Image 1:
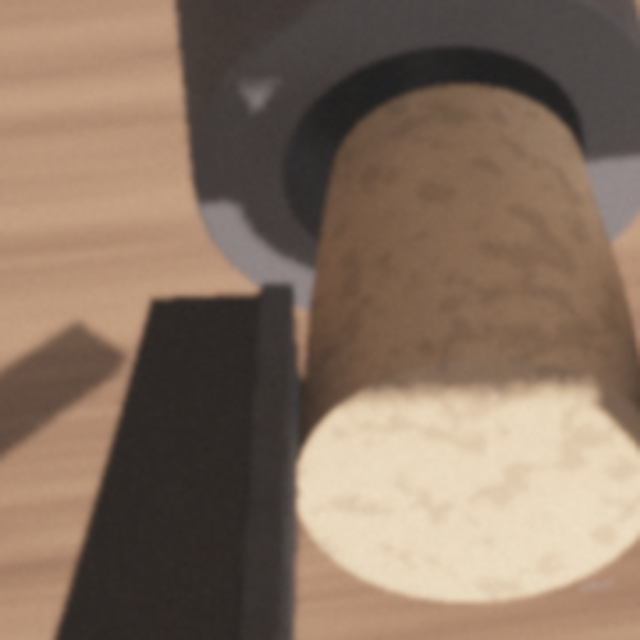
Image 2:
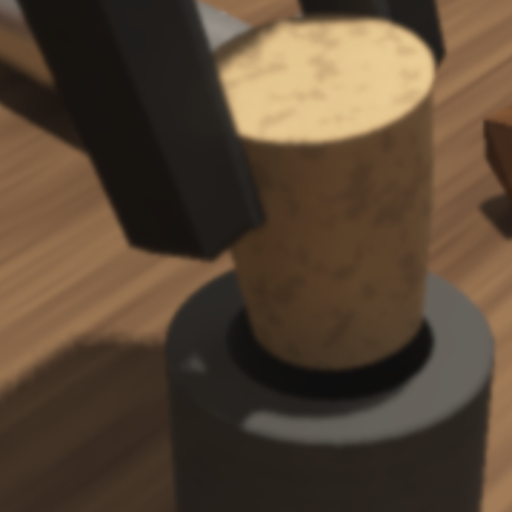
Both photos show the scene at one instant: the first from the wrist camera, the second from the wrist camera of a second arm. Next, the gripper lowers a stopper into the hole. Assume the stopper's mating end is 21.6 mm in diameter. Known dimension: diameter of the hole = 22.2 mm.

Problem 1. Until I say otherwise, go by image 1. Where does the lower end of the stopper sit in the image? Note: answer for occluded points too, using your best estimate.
(457, 184)
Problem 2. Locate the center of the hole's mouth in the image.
(434, 163)
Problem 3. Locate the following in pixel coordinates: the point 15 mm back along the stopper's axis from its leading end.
(469, 333)
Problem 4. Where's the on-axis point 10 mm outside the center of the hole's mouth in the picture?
(455, 261)
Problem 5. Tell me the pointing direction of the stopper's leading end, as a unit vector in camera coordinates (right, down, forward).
[-0.04, -0.65, 0.76]
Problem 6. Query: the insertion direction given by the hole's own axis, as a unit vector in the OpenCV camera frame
[-0.15, -0.67, 0.72]
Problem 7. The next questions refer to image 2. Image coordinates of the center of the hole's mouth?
(330, 338)
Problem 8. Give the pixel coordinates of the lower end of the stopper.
(337, 313)
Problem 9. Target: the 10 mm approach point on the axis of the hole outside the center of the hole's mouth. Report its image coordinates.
(331, 257)
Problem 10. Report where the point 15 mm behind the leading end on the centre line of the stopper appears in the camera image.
(325, 194)
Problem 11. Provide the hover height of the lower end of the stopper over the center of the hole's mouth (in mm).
2.4
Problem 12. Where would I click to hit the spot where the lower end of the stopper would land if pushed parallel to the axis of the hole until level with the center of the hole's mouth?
(337, 332)
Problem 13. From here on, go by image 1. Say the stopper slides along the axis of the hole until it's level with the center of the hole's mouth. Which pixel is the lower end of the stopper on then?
(452, 161)
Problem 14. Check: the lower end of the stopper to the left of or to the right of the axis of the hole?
Right
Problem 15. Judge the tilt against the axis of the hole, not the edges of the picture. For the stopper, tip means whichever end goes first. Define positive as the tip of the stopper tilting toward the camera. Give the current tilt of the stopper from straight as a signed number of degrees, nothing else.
-3
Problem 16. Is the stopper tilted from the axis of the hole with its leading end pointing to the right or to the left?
Right
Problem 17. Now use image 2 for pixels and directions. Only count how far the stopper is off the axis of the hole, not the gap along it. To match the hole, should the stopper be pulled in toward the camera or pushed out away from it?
Pulled in
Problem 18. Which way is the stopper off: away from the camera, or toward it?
away
